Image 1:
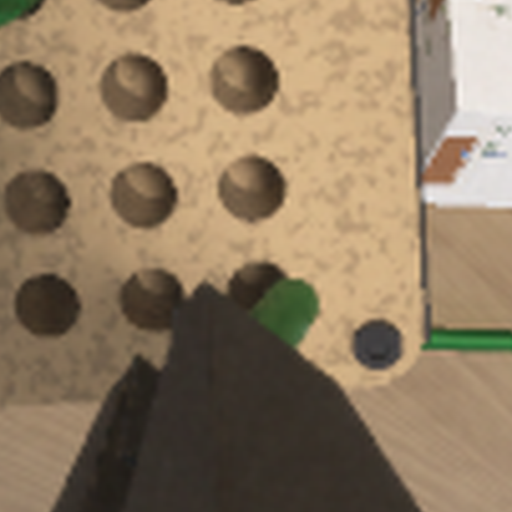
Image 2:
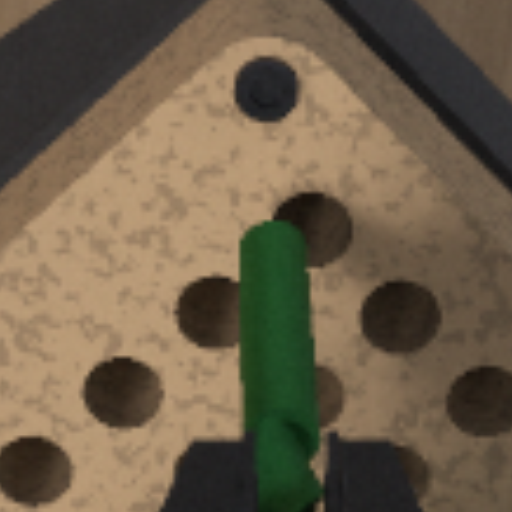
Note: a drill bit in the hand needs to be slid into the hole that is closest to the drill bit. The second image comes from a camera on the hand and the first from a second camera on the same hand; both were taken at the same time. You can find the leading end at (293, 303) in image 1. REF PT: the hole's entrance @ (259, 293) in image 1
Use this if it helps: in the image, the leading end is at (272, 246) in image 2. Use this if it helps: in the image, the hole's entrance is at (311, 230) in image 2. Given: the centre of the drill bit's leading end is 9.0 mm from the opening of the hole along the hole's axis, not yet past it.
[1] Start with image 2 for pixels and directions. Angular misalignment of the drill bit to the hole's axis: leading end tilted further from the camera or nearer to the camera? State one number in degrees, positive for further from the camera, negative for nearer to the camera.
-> -8.4
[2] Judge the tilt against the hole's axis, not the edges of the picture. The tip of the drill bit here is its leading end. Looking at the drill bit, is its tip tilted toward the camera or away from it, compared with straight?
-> toward
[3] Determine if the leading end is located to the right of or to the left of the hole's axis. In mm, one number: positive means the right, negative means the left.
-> -3.6
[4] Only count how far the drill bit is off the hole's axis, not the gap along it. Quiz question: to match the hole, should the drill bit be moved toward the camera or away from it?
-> Away from it
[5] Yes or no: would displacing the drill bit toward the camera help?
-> No
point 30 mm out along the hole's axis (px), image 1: (249, 373)
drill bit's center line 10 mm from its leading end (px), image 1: (279, 322)
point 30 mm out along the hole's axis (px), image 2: (318, 373)
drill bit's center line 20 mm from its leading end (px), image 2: (278, 374)
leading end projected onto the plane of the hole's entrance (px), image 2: (272, 208)
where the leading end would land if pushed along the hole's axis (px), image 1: (294, 282)
